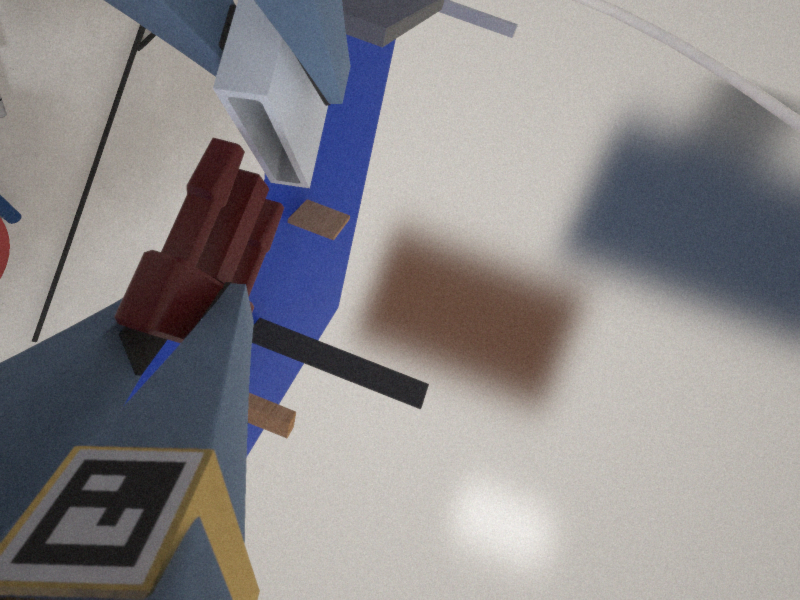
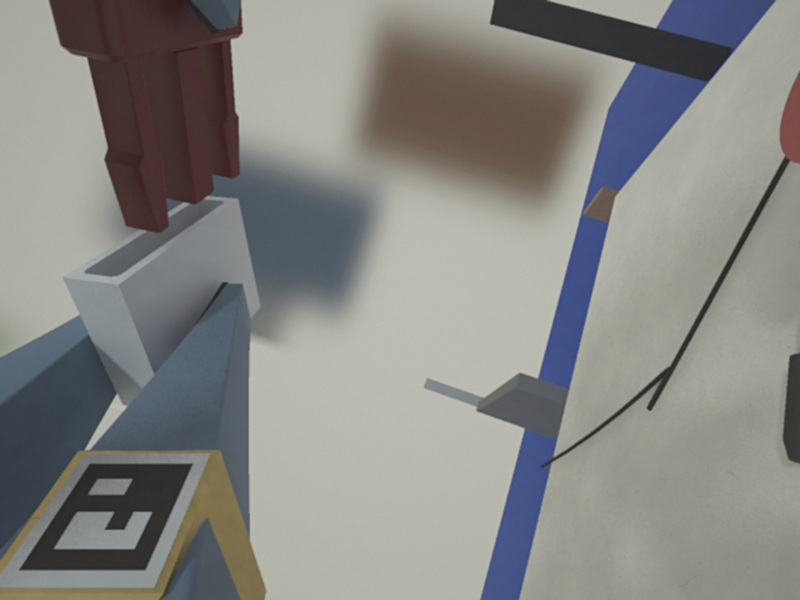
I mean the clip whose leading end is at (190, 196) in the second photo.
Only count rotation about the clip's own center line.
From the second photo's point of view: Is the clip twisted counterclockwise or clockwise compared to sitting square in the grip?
counterclockwise
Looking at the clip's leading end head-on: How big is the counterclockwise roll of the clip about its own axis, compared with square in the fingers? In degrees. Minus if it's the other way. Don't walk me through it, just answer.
-3
